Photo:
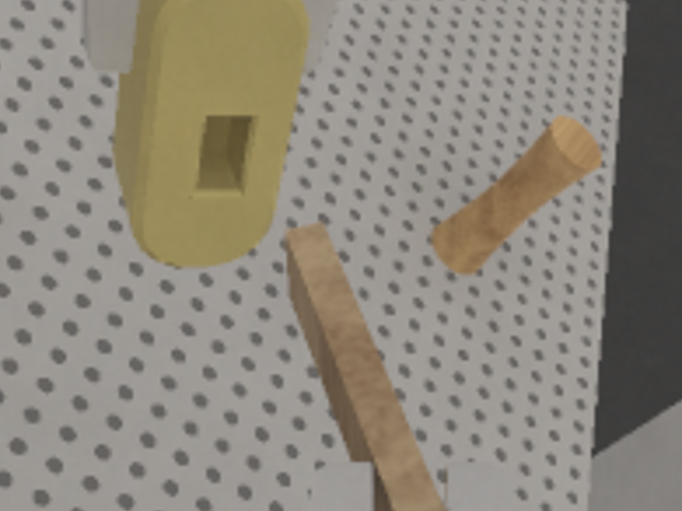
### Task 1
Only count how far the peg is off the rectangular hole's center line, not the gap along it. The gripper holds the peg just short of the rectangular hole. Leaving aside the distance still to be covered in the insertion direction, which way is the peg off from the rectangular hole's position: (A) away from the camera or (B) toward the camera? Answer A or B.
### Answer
B
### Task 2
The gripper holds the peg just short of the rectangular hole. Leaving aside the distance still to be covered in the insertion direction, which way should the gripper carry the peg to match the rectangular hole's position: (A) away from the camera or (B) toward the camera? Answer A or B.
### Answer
A
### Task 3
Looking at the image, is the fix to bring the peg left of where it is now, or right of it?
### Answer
The fix is to bring it left.
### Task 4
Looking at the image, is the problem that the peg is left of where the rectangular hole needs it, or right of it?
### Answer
It's right of it.
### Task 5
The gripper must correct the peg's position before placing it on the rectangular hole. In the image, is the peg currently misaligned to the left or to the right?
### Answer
To the right
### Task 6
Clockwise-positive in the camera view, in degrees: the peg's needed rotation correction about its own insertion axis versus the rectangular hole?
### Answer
13°
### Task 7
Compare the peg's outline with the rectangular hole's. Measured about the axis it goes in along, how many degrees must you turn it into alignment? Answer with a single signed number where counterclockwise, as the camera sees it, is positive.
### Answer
-13 degrees
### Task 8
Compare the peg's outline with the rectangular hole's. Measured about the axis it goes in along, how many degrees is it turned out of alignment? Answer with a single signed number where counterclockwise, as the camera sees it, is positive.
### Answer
+13 degrees
